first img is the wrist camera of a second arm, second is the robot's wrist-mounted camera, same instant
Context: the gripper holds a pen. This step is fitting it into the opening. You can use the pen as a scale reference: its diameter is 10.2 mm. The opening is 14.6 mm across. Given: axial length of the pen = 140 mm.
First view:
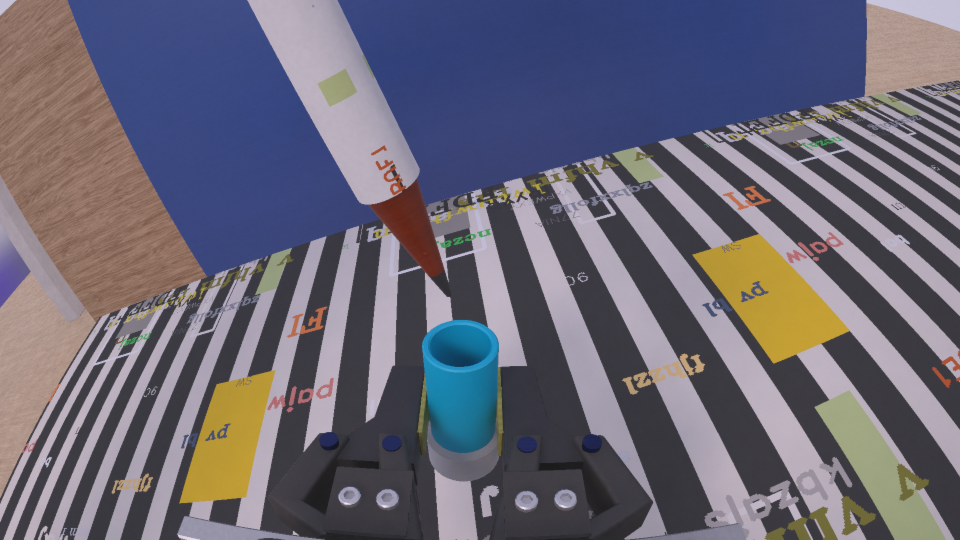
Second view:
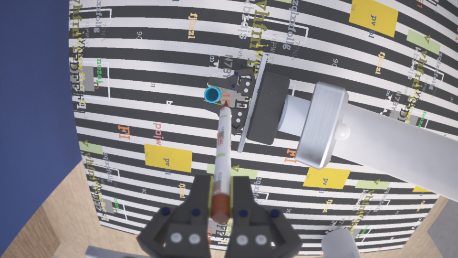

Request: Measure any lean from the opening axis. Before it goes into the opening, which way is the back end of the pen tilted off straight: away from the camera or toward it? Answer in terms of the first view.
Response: The back end is tilted 4° toward the camera.
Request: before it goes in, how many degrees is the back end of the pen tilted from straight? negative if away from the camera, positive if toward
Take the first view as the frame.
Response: +4°
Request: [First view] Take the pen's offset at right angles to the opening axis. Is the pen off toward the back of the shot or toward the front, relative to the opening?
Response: Toward the front
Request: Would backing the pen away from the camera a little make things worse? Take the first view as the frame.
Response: No
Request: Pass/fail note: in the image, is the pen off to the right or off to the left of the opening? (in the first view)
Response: Off to the left
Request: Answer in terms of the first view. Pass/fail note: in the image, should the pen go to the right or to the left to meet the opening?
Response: To the right
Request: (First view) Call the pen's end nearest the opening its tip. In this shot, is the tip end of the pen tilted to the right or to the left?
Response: It's tilted to the right.
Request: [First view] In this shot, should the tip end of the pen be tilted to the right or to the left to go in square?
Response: It should be tilted to the left.
